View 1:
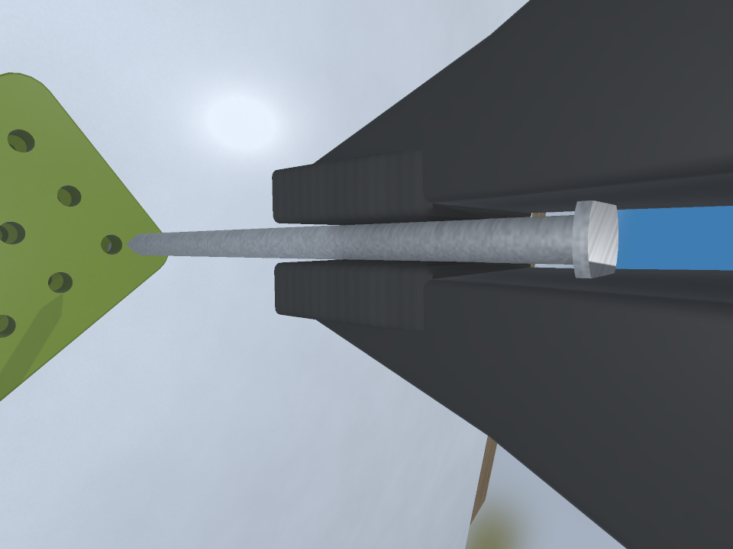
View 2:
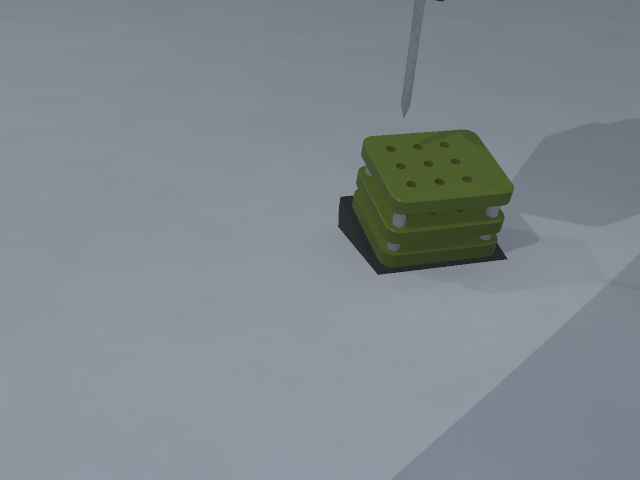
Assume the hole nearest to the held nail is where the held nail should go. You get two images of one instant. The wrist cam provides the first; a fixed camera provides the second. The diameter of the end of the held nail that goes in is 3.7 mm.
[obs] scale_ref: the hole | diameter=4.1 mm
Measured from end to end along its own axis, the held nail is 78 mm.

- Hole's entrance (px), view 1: [111, 244]
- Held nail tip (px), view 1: [128, 244]
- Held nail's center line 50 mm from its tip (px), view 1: [326, 242]
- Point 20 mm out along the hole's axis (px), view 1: [152, 244]
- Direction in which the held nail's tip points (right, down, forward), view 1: [-0.76, -0.04, 0.65]
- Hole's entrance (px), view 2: [390, 148]
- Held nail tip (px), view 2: [403, 117]
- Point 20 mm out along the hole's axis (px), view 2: [399, 106]
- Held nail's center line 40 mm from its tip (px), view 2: [416, 22]
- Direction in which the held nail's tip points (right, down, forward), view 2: [-0.06, 0.77, 0.63]
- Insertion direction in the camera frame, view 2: [-0.11, 0.75, 0.65]
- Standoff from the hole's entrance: 16.1 mm
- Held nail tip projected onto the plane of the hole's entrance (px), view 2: [397, 150]
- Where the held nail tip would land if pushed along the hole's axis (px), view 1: [97, 244]

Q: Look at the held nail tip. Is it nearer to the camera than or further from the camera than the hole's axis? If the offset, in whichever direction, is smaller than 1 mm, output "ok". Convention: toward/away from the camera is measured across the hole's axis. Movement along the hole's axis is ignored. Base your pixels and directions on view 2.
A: ok

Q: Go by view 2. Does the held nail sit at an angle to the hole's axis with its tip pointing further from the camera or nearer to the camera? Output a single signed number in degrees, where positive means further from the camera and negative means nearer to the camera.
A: -0.6

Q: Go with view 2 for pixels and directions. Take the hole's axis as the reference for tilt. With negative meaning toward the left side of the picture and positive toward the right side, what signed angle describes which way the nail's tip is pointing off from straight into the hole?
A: +3.1°

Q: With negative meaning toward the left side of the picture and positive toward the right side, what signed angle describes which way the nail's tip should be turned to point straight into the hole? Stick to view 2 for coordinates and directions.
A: -3.1°

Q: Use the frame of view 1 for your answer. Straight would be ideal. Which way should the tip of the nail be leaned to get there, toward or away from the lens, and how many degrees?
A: Away from the lens, 3.2°

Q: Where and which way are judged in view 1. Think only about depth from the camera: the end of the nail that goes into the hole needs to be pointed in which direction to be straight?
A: Away from the camera
